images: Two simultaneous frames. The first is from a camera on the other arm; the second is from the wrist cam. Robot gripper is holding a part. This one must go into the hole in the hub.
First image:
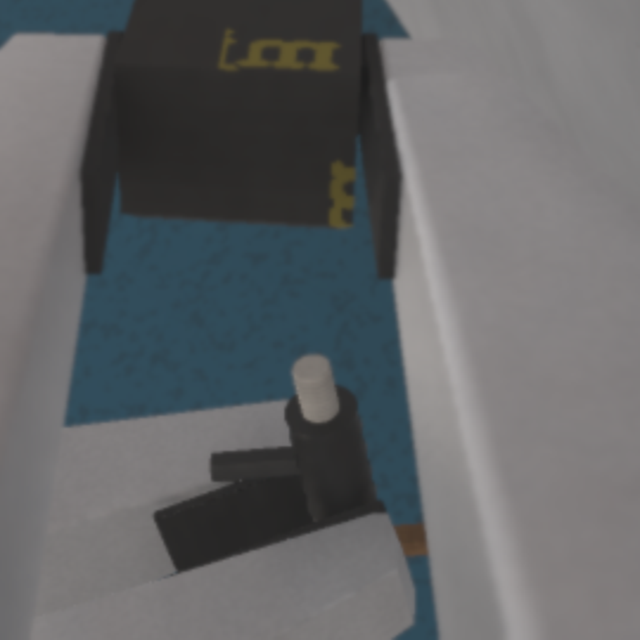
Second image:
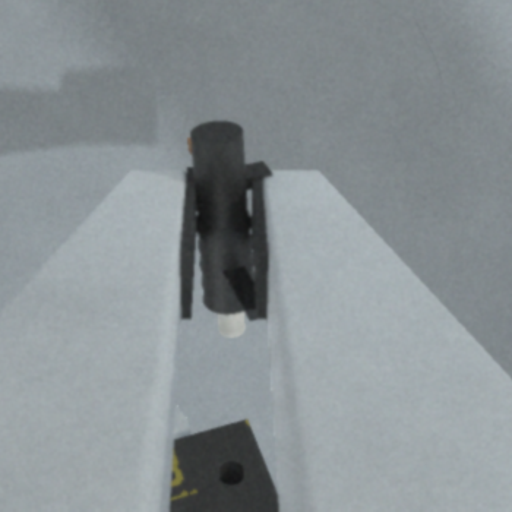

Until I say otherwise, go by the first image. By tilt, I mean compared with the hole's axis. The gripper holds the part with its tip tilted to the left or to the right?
The tip is tilted to the left.
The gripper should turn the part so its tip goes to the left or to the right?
So the tip goes to the right.
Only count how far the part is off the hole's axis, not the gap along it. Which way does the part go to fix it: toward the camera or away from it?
Toward the camera, 1.7 mm.
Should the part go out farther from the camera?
No
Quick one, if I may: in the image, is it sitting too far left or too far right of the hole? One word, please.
right
